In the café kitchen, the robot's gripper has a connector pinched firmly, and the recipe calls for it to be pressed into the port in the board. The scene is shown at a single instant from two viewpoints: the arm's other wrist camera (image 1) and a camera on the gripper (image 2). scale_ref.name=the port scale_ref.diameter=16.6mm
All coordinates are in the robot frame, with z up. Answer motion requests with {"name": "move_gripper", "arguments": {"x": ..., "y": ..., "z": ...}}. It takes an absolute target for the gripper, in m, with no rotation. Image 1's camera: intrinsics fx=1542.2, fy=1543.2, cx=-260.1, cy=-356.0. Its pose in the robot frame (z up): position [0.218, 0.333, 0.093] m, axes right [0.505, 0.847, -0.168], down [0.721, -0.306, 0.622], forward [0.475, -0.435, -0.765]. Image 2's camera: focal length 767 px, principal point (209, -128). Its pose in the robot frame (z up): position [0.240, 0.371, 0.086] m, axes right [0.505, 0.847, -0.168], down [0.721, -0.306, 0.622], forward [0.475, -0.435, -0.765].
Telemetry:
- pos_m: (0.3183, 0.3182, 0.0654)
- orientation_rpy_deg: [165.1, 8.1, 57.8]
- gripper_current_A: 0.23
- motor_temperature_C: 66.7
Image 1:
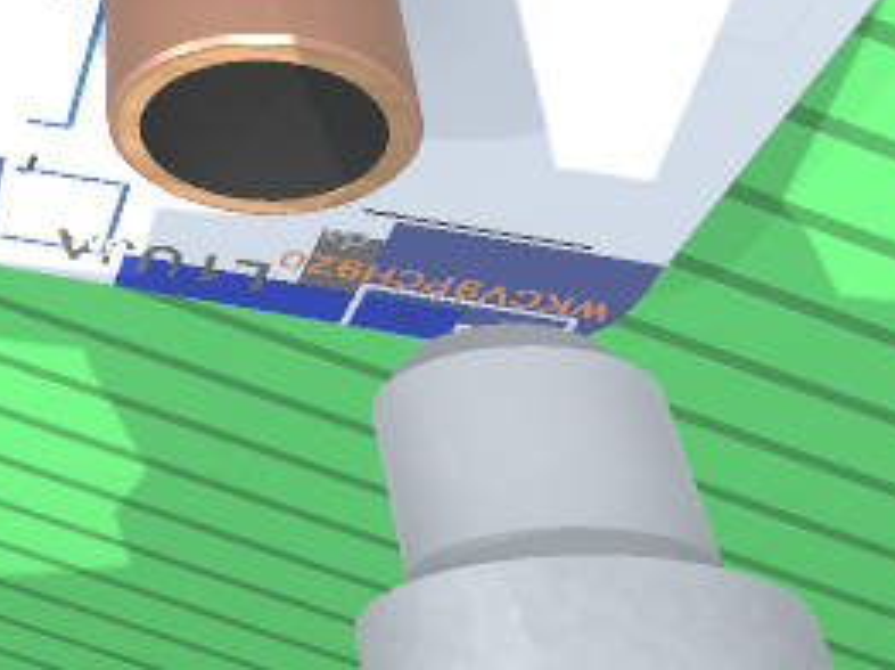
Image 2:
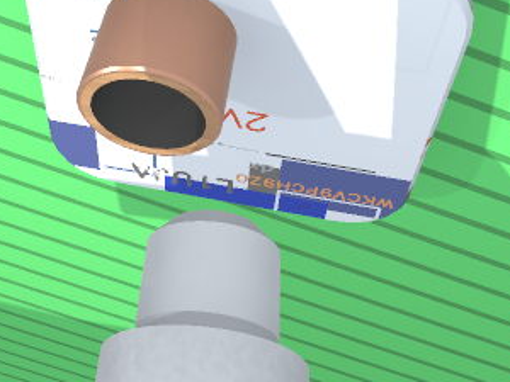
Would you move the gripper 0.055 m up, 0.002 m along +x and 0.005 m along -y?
{"name": "move_gripper", "arguments": {"x": 0.3203, "y": 0.3132, "z": 0.1204}}
